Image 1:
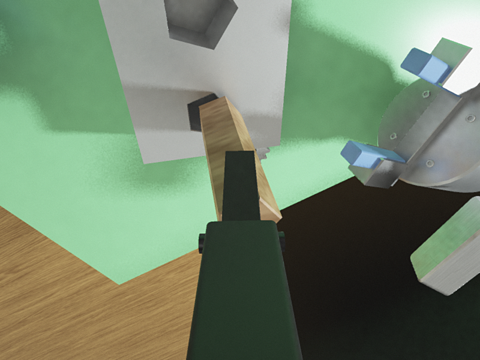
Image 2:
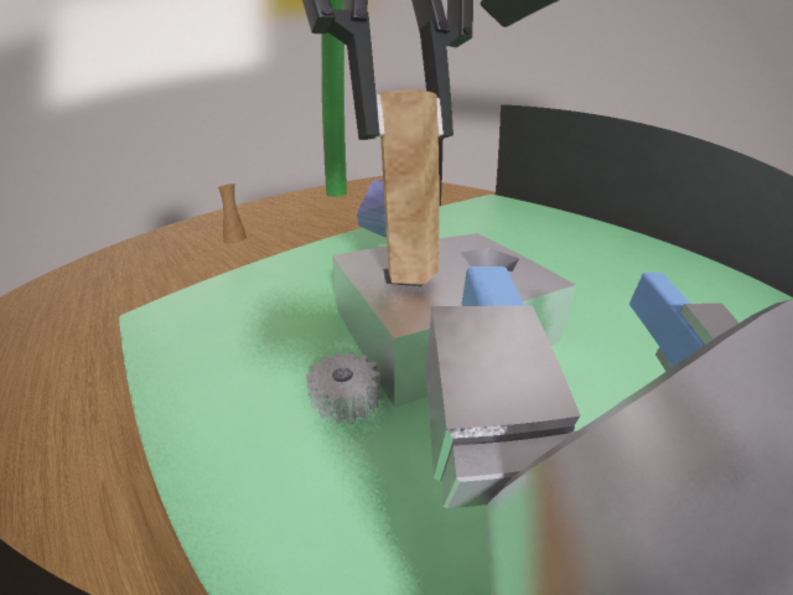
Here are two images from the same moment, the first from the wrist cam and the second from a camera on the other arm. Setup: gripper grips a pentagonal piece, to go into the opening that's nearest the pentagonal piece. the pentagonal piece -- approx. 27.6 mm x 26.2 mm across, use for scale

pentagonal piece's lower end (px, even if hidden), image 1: (218, 116)
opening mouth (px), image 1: (208, 115)
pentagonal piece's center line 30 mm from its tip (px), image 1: (225, 142)
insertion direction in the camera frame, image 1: [-0.22, -0.62, 0.76]
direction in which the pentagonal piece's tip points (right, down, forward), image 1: [-0.19, -0.65, 0.74]
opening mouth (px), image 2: (407, 274)
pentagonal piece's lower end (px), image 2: (412, 274)
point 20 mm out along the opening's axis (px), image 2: (407, 240)
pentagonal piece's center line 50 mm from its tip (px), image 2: (409, 178)
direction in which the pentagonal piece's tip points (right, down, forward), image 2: [0.05, 0.88, 0.47]
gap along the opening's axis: 0.3 cm
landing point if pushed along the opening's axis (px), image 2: (412, 279)
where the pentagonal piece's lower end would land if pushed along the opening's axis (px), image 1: (218, 114)
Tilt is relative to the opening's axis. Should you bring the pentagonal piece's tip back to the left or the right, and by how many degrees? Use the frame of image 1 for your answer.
The left, 2°
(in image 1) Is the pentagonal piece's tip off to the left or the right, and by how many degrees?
The right, 2°
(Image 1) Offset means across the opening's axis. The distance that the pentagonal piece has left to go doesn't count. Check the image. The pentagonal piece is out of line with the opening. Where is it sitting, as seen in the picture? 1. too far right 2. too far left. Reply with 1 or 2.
1
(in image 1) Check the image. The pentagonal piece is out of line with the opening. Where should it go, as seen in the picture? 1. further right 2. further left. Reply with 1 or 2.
2
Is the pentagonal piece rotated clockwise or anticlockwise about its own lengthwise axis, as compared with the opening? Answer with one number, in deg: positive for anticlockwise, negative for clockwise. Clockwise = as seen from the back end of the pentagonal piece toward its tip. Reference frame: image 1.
0
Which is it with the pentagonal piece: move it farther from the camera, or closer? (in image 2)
Move it farther from the camera, 5 mm.
